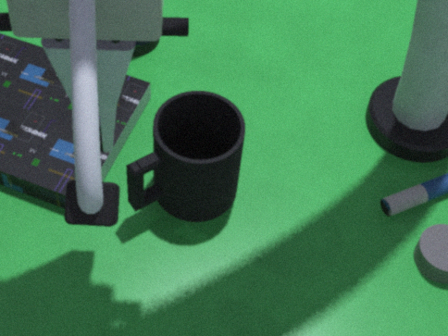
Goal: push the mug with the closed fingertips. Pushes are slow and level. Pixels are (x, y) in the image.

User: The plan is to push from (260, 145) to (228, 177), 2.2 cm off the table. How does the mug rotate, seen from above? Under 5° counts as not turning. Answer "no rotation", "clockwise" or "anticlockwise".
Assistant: clockwise
